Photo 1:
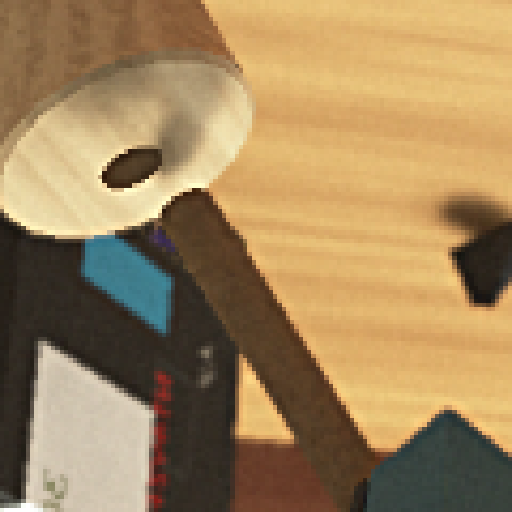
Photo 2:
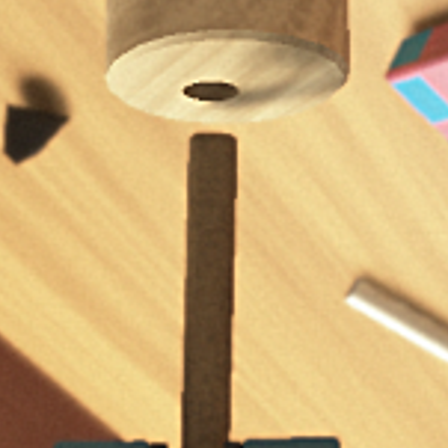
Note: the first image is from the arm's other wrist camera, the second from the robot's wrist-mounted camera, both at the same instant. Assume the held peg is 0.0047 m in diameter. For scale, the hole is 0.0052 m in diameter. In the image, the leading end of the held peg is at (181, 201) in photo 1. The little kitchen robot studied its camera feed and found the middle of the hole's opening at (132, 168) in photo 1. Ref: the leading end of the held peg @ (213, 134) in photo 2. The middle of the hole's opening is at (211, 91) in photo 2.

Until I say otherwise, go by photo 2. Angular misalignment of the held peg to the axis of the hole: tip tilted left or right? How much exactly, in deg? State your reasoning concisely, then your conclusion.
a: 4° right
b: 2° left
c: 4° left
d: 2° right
Tip at (213, 134)
20 mm back along its center line: (207, 346)
If it were straight, that would be at (215, 344)
The difference has a component of 7.3 px left
At about 10.79 px/mm, that's 7.3 / 10.79 = 0.7 mm
Its tail end leans asin(0.7 / 20) = 2° that way, so its tip points right
Final answer: d

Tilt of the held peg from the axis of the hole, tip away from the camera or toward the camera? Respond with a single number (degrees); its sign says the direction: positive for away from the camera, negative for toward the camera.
-11

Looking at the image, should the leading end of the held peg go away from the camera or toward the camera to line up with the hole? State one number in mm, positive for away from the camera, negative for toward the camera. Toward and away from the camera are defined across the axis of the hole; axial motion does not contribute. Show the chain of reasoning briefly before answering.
Photo 2: tip at (213, 134), hole at (211, 91)
Photo 1: tip at (181, 201), hole at (132, 168)
Let g be the gap along the axis, d the offset away from photo 2's camera, and s the offset to the right in photo 2
s ≈ 0.2 mm
In photo 2 it looks 4.0 mm out along the axis: 0.94 g + 0.34 d = 4.0
In photo 1 it looks 2.2 mm across the axis (right is positive): 0.52 d + 0.86 s = 2.2
Solving: g = 2.8 mm, d = 3.9 mm
Final answer: -3.9

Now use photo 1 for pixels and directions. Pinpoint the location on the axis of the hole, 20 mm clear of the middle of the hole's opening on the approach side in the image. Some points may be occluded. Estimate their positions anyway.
(238, 369)

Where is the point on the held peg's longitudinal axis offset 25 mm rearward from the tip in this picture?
(342, 458)

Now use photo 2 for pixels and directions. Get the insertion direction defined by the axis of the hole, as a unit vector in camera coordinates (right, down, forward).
[-0.02, -0.98, 0.19]

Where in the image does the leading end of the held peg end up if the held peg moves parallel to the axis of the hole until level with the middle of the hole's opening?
(213, 106)

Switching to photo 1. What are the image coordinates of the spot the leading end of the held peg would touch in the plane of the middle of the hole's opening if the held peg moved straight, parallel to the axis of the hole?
(167, 175)

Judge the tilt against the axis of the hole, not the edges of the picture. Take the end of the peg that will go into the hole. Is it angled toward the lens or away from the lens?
Toward the lens

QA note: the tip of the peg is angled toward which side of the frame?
Left
